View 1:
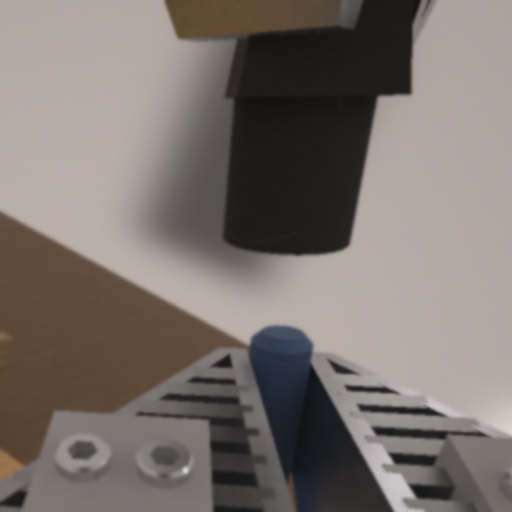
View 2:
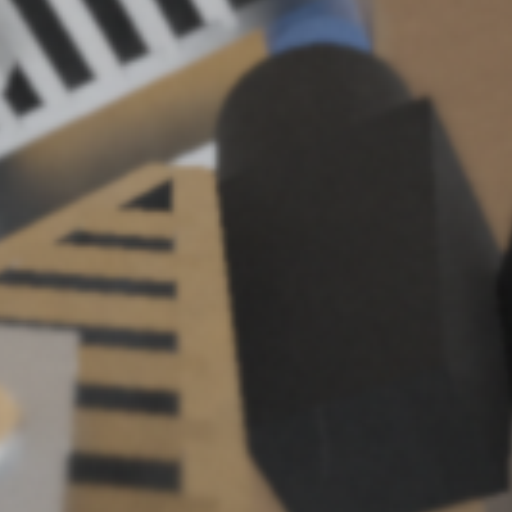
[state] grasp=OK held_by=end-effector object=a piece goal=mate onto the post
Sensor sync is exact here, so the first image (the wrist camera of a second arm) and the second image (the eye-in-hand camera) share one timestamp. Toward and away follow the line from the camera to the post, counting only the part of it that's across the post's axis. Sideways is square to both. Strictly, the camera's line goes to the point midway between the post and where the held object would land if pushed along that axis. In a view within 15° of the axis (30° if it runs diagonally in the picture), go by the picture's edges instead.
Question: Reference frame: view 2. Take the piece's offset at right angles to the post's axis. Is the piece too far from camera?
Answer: No
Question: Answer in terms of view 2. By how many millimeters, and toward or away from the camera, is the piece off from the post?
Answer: 1.8 mm toward the camera.
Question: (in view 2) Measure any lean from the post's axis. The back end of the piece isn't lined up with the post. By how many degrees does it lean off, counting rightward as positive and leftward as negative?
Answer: -2°
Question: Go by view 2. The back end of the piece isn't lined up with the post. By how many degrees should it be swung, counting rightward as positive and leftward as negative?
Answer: +2°
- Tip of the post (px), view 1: (283, 332)
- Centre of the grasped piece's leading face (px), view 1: (284, 241)
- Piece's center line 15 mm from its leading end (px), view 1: (300, 120)
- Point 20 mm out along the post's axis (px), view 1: (304, 192)
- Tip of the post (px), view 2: (321, 69)
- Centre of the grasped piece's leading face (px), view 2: (314, 131)
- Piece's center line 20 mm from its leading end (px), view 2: (338, 265)
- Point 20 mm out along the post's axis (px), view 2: (351, 180)
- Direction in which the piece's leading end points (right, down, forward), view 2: [0.13, -0.58, 0.80]
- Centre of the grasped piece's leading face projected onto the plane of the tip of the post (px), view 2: (298, 59)
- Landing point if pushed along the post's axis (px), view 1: (270, 334)
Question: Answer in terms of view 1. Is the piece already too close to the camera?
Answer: Yes
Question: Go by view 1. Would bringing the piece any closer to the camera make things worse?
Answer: Yes
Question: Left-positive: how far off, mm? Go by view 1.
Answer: 1.7 mm
